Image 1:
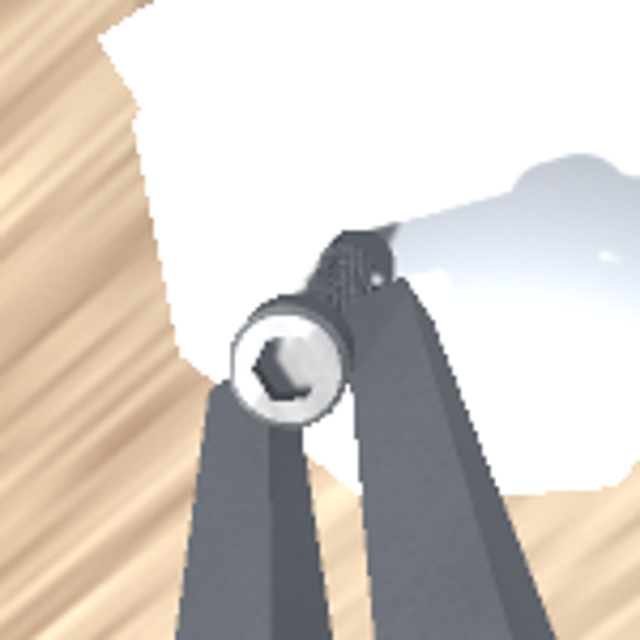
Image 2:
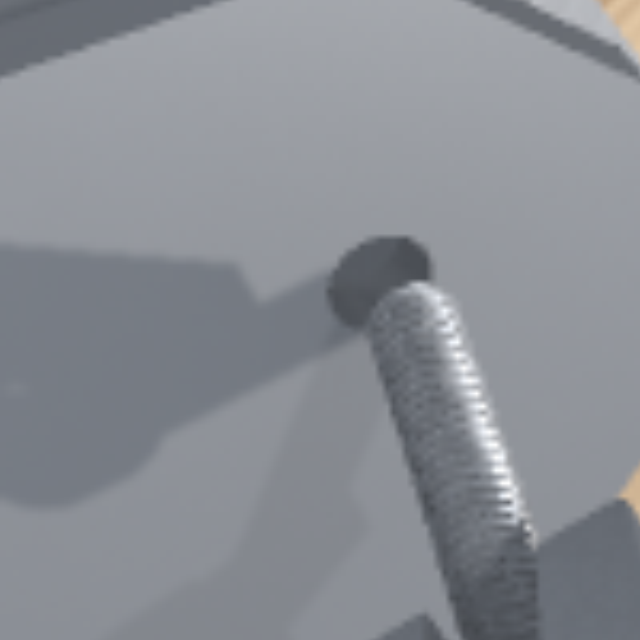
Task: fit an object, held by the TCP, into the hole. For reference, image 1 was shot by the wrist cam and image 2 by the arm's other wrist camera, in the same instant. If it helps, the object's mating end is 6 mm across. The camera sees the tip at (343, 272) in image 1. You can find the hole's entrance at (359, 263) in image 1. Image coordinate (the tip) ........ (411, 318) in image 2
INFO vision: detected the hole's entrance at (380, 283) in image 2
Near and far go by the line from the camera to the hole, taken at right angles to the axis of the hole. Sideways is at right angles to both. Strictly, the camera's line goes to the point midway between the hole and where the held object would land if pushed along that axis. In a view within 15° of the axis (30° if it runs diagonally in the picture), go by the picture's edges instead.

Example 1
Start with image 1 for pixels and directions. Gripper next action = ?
Tilt the object's back end 7.7° left and 5.3° down in the image, pivoting on its tip. Shift the object 0.6 mm right. Then slide it straight in.
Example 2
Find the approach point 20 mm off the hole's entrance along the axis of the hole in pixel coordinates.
(305, 324)
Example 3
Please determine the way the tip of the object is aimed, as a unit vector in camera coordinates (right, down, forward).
[0.18, 0.00, 0.98]
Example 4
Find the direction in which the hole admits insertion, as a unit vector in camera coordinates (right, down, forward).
[0.31, -0.09, 0.95]
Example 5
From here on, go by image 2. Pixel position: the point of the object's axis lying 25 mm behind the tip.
(508, 610)
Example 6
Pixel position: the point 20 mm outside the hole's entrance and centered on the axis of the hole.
(498, 471)
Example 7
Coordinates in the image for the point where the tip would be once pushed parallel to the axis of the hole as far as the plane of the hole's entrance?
(389, 283)
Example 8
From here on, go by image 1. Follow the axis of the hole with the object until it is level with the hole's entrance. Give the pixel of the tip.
(353, 261)
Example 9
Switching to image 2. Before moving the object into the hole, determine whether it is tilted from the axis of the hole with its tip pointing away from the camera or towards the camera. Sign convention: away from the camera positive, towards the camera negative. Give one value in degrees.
-1.2
